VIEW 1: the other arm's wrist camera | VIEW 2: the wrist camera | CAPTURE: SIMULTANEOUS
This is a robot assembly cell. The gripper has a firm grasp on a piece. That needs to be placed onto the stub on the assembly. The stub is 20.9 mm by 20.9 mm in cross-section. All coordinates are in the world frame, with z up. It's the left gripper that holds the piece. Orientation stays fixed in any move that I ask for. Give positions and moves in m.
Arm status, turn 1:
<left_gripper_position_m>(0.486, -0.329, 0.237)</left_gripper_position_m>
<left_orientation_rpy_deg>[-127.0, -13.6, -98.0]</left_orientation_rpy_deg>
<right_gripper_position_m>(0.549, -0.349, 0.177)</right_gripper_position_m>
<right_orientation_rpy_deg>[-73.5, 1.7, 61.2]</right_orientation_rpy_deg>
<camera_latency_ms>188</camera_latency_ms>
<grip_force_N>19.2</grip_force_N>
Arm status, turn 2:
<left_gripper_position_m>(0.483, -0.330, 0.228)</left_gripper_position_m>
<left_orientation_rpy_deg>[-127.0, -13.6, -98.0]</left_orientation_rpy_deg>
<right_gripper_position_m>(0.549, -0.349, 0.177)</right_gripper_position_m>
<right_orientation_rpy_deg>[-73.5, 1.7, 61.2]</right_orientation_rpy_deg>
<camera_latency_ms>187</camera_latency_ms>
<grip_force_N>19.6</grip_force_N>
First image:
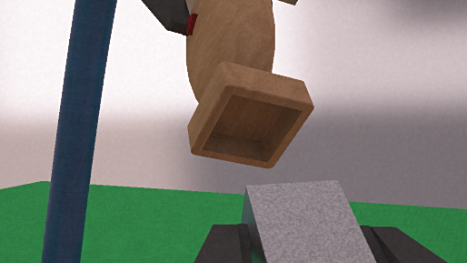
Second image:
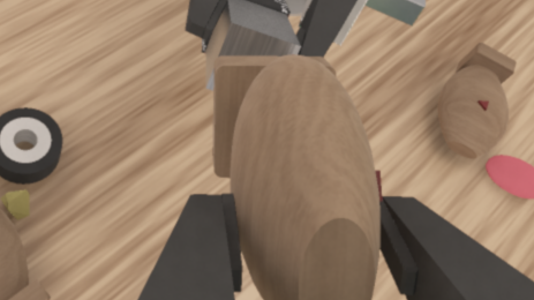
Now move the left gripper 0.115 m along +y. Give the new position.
(0.483, -0.215, 0.228)
